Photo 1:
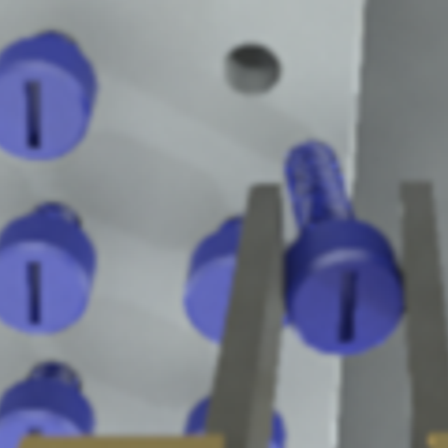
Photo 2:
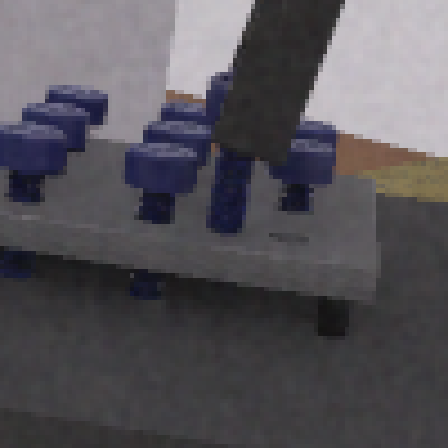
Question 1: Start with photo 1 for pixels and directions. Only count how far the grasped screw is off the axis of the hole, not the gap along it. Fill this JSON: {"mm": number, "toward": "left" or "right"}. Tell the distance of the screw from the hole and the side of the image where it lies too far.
{"mm": 6.9, "toward": "right"}
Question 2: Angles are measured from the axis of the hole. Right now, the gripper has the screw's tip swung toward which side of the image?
Left
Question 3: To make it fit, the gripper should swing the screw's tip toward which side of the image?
Right
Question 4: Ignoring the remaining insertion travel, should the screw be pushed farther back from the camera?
No.
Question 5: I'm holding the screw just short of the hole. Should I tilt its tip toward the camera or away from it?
Toward the camera.
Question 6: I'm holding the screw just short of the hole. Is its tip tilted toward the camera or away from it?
Away from the camera.
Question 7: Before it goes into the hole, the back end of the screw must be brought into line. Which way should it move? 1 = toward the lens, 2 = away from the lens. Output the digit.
2
